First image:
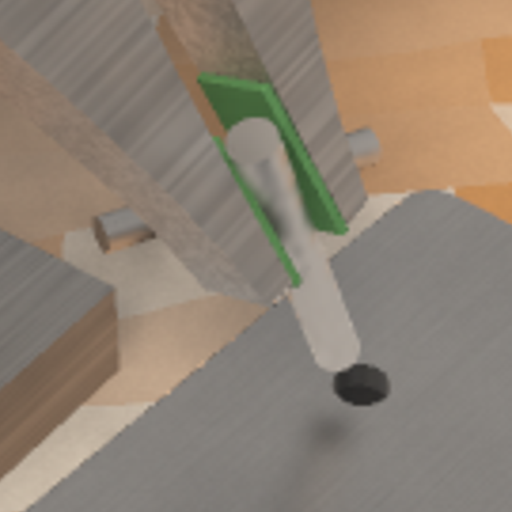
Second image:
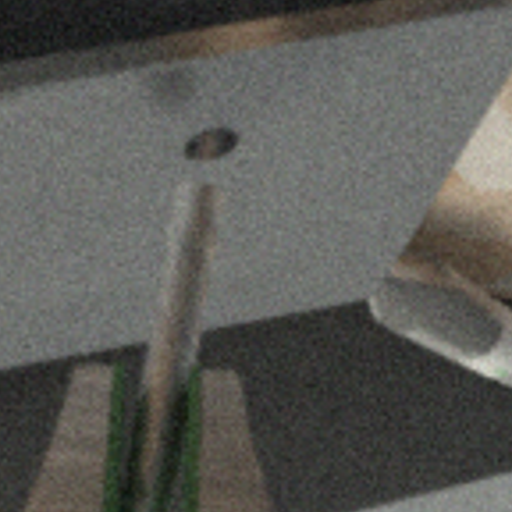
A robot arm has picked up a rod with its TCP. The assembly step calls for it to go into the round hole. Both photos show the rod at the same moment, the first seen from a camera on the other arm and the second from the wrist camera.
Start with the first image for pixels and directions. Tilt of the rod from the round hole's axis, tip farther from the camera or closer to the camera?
Farther
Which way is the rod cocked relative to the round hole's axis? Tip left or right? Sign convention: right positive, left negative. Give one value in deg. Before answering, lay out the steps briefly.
Tip at (337, 350)
30 mm back along its center line: (278, 206)
If it were straight, that would be at (349, 137)
The difference has a component of 64.9 px left
At about 10.04 px/mm, that's 64.9 / 10.04 = 6.5 mm
Its back end leans asin(6.5 / 30) = 13° that way, so its tip points right
Answer: +13
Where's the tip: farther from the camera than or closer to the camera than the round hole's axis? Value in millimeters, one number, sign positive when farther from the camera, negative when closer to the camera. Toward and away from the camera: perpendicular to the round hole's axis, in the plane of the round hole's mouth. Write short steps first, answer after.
The first image: tip at (337, 350), round hole at (361, 384)
The second image: tip at (200, 193), round hole at (211, 145)
Let g be the gap along the axis, d the offset away from the first image's camera, and s the offset to the right in the first image
s ≈ -3.0 mm
In the first image it looks 3.6 mm out along the axis: 0.71 g + 0.71 d + 0.01 s = 3.6
In the second image it looks 4.6 mm out along the axis: 0.88 g - 0.2 d + 0.44 s = 4.6
Solving: g = 6.4 mm, d = -1.3 mm
Answer: -1.3
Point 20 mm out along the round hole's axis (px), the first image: (370, 252)
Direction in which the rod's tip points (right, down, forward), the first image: [0.21, 0.44, 0.87]
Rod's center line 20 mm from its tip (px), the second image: (169, 365)
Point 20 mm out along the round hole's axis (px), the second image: (251, 308)
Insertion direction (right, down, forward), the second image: [-0.21, -0.95, 0.24]
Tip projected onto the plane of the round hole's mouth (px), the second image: (187, 141)
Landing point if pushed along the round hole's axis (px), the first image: (334, 391)
